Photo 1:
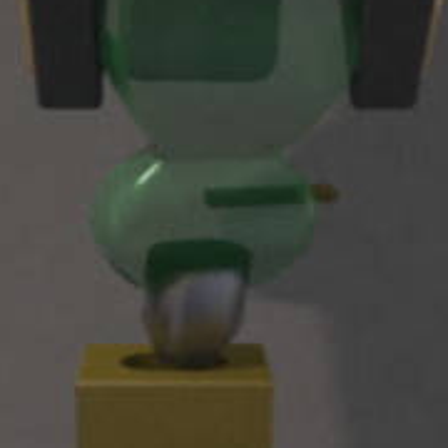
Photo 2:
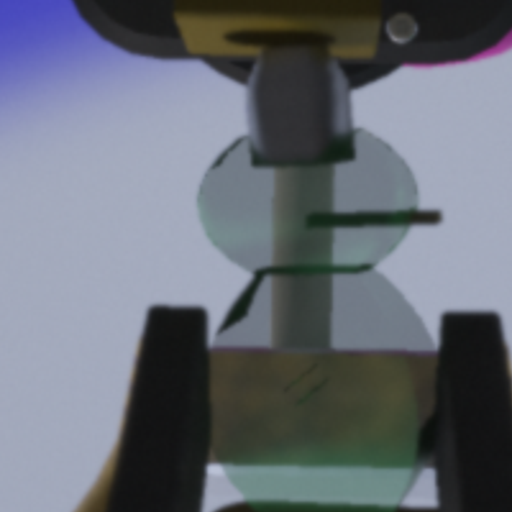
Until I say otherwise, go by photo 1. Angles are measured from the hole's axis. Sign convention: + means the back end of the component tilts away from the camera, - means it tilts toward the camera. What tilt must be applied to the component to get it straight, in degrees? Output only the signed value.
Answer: +16

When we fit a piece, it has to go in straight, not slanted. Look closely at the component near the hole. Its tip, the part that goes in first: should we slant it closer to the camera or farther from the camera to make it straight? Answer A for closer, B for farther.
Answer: A

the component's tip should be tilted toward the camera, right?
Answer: yes

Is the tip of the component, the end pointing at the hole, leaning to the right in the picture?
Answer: No

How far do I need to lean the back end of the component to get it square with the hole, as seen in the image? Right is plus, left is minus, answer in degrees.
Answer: -6°

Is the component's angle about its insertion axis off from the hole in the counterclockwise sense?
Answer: Yes.

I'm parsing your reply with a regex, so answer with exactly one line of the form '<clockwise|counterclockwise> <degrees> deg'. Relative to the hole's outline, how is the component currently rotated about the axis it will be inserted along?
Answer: counterclockwise 20 deg

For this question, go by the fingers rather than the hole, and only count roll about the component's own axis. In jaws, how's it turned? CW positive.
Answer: -19°

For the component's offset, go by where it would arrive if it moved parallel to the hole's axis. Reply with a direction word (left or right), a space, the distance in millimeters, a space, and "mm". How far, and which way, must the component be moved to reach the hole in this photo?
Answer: left 1.4 mm
